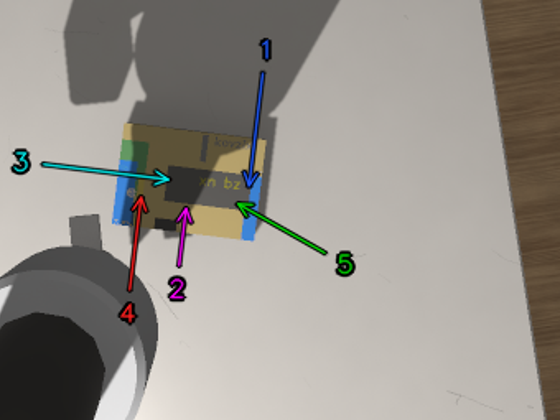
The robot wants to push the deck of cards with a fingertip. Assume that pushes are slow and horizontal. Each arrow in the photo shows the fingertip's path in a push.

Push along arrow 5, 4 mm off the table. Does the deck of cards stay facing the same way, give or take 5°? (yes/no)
yes

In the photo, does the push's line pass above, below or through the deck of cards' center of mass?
Through it

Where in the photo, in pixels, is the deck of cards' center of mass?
(189, 180)

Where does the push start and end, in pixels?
From (325, 253) to (238, 204)
